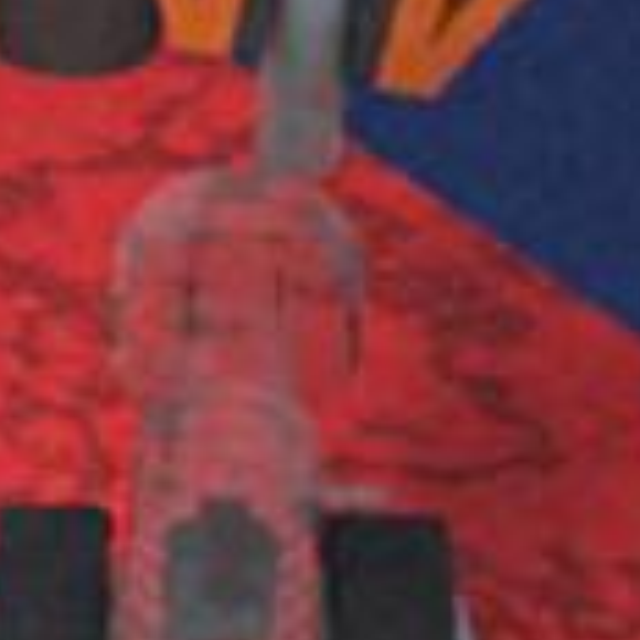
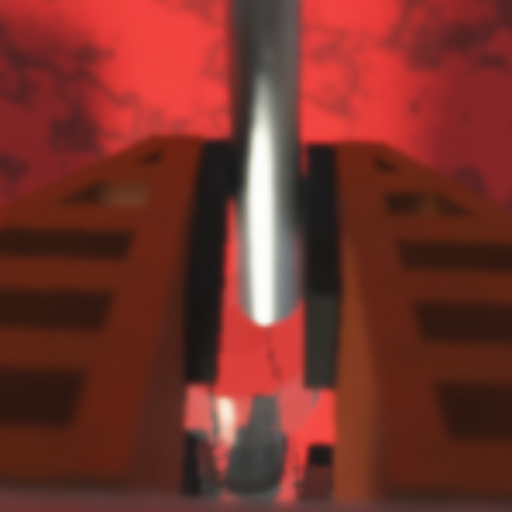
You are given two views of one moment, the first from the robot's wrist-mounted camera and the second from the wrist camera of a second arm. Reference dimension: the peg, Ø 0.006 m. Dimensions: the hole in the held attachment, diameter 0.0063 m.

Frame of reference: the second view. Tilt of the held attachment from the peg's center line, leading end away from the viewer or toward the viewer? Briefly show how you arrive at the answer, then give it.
Leading end at (240, 330)
30 mm back along its center line: (251, 495)
If it were straight, that would be at (248, 484)
The difference has a component of 11.3 px toward the viewer
At about 7.7 px/mm, that's 11.3 / 7.7 = 1.5 mm
Its tail end leans asin(1.5 / 30) = 3° that way, so its leading end points away from the viewer
So: away
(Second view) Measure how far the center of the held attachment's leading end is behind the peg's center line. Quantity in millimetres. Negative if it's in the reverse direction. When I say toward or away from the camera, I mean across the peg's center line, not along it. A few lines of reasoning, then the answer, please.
The second view: leading end at (240, 330), peg at (269, 296)
The first view: leading end at (236, 271), peg at (299, 146)
Let g be the gap along the axis, d the offset away from the second view's camera, and s the offset to the right in the second view
s ≈ -2.9 mm
In the second view it looks 3.3 mm out along the axis: 0.63 g - 0.78 d - 0.02 s = 3.3
In the first view it looks 8.4 mm out along the axis: 0.52 g + 0.83 d + 0.2 s = 8.4
Solving: g = 10.4 mm, d = 4.3 mm
So: 4.3
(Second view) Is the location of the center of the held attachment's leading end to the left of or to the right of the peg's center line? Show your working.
Leading end at (240, 330), peg at (269, 296)
Gap along the axis ≈ 10.5 mm
Pushed straight on, it lands at (237, 263)
Its miss has a component of 30.3 px to the left
Scale that way ≈ 10.44 px/mm
Offset = 30.3 / 10.44 = 2.9 mm
So: left
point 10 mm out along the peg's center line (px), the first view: (294, 226)
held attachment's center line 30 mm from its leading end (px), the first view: (222, 552)
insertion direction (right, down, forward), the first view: [0.13, -0.72, 0.68]
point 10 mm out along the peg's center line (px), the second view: (270, 360)
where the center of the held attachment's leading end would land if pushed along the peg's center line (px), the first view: (243, 186)
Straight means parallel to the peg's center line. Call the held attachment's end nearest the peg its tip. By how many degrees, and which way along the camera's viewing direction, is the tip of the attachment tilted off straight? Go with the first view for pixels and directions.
3° away from the camera
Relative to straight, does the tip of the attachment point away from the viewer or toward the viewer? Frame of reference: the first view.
away
